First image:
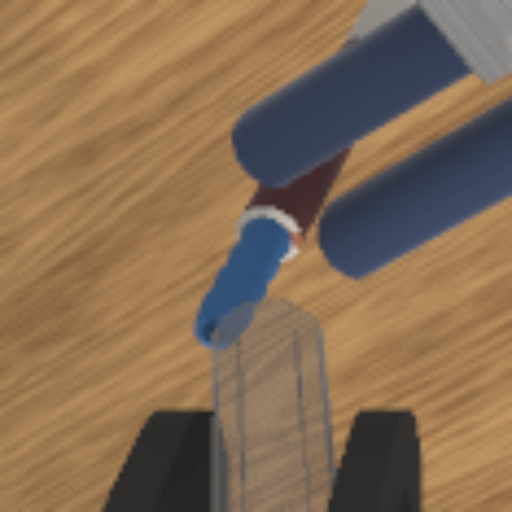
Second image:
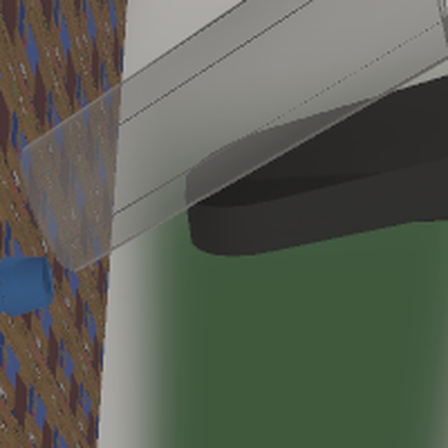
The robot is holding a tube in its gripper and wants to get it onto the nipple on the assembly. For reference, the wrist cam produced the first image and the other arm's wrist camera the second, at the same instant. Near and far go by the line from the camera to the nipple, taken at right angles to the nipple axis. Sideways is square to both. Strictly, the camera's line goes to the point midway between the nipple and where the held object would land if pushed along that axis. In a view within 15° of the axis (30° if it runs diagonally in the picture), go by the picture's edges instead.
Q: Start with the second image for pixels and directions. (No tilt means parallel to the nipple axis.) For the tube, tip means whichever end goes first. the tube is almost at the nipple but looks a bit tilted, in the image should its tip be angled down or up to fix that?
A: its tip should be angled up.
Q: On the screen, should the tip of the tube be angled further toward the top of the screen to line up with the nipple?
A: Yes
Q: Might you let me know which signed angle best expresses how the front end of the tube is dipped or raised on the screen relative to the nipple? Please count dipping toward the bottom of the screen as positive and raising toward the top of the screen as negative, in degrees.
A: +17°
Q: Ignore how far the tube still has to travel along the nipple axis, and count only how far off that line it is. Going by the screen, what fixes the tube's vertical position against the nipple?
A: Bring it lower
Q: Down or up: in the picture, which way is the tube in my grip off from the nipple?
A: up
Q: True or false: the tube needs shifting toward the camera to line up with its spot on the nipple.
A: False
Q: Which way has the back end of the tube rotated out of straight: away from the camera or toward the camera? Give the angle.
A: Toward the camera, 6°
